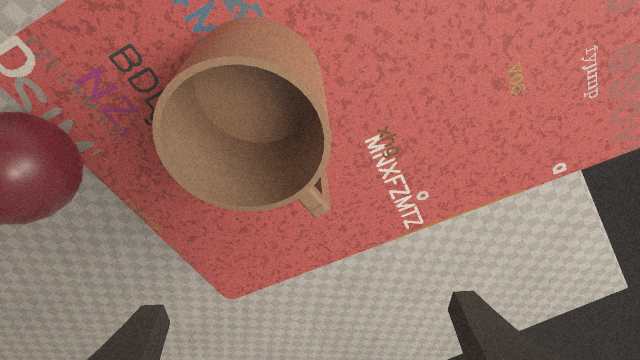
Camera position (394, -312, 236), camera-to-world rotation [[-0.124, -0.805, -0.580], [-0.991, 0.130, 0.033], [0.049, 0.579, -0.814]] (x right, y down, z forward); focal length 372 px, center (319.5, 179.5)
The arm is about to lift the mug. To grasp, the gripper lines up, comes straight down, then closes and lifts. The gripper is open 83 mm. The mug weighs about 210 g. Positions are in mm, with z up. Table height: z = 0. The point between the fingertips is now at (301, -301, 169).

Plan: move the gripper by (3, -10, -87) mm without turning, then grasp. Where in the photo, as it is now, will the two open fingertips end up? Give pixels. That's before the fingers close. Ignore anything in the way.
(238, 146) and (412, 141)

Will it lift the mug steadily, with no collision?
No
